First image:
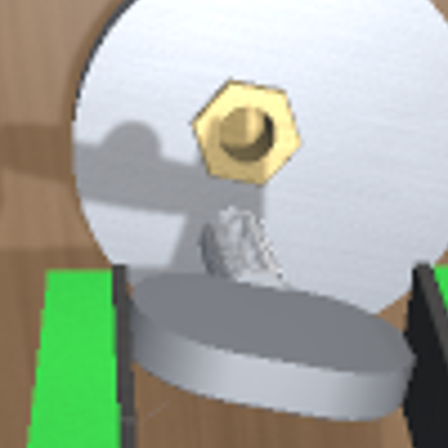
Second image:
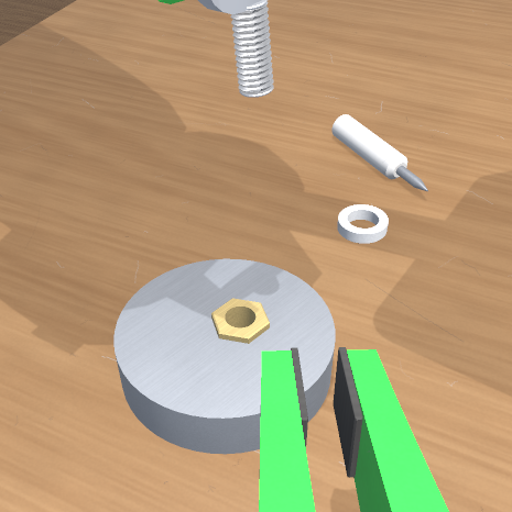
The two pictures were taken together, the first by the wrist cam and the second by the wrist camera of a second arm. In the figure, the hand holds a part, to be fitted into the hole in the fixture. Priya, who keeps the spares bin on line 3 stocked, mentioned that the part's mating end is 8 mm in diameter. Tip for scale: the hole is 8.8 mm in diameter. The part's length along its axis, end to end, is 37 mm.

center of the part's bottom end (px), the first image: (233, 241)
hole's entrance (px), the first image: (247, 134)
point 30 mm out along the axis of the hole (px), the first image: (273, 175)
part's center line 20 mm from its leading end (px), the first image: (256, 311)
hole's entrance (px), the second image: (240, 316)
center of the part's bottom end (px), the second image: (256, 90)
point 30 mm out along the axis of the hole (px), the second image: (238, 232)
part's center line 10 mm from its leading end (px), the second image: (252, 45)
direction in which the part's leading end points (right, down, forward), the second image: [0.13, 0.73, 0.67]
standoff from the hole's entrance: 64.2 mm
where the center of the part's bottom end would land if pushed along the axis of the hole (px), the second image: (256, 299)
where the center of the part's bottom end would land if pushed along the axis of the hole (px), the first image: (189, 135)
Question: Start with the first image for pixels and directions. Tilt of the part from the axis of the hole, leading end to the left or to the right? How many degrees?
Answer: 0.6° left
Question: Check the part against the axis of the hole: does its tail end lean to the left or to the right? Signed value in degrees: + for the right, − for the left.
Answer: 0.6
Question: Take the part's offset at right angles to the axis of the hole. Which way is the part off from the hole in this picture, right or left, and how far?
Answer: Left, 8.7 mm
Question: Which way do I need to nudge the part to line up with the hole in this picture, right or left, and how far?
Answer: Right, 8.7 mm
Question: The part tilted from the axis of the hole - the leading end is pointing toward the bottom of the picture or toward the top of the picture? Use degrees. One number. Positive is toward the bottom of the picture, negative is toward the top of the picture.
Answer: -5.5
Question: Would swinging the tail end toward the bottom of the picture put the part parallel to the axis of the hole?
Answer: no
